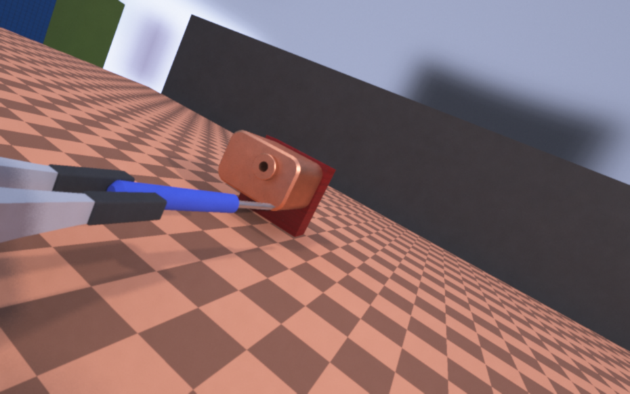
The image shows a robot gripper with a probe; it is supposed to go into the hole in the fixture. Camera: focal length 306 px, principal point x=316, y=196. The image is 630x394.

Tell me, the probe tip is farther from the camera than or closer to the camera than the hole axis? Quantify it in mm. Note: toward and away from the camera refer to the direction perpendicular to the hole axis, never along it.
10.2 mm closer

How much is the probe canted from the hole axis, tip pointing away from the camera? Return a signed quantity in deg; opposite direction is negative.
-9

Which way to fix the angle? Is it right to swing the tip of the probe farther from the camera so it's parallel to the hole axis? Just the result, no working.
yes

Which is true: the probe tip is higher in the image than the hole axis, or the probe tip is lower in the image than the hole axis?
lower

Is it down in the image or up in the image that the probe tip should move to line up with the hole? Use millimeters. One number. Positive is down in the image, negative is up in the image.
-24.5

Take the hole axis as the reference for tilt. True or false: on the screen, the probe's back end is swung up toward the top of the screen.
True
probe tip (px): x=275, y=207
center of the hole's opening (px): x=263, y=166
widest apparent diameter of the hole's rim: 11 px
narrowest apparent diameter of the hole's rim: 9 px
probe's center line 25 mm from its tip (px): x=247, y=204
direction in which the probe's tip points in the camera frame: [0.48, 0.08, 0.87]
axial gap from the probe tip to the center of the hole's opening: 0.2 mm
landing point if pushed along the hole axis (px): x=275, y=207
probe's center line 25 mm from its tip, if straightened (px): x=253, y=208
